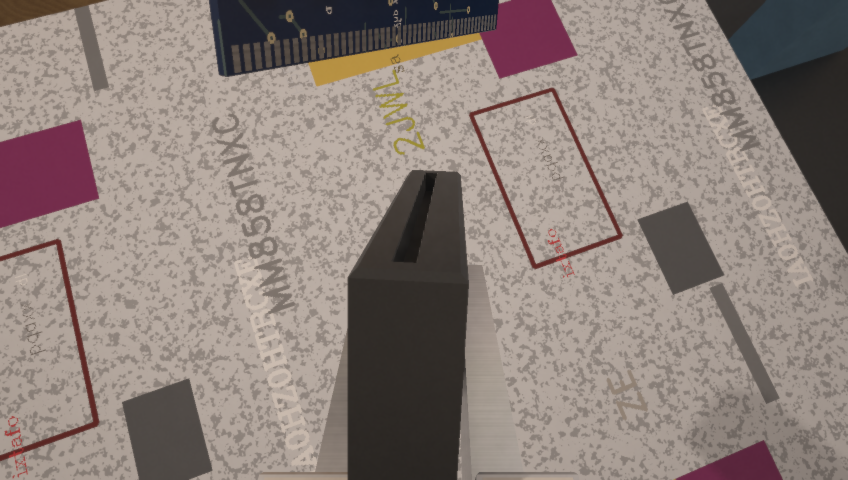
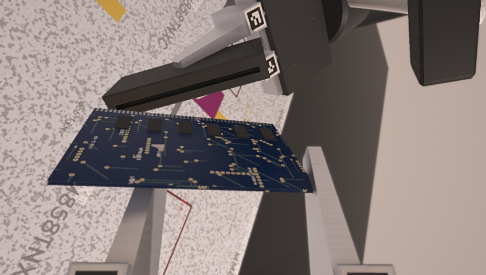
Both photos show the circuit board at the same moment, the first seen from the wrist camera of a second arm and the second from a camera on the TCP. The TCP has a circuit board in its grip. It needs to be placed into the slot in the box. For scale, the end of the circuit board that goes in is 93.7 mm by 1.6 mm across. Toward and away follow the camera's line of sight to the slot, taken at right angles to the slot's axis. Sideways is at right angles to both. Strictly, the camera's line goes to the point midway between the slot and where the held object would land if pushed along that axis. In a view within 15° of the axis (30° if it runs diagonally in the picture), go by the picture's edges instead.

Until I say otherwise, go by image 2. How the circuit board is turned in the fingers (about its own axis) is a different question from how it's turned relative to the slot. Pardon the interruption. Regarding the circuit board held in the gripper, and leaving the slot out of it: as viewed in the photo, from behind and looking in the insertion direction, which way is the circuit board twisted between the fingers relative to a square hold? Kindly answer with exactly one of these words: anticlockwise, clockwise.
clockwise
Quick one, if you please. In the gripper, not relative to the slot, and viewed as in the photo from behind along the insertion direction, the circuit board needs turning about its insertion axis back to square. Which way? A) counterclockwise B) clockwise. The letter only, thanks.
A
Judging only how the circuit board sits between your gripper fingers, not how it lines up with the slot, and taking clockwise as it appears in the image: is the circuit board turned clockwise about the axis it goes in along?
Yes
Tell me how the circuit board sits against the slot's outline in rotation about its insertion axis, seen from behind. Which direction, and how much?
Clockwise, 26 degrees
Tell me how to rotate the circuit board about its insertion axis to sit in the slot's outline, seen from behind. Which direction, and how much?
Counterclockwise, 26 degrees
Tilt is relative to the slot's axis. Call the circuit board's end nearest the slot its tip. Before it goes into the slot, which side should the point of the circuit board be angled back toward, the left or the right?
It should be angled back toward the right.
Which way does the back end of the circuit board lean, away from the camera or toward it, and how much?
Toward the camera, 8 degrees.
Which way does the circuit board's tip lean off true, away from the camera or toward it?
Away
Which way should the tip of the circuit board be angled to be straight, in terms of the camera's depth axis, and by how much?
Toward the camera, 8°
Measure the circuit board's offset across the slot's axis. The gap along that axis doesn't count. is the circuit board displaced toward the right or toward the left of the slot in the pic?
toward the right
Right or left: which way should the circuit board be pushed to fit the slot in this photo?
It should be pushed to the left.
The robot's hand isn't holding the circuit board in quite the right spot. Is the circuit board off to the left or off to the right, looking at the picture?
It's off to the right.
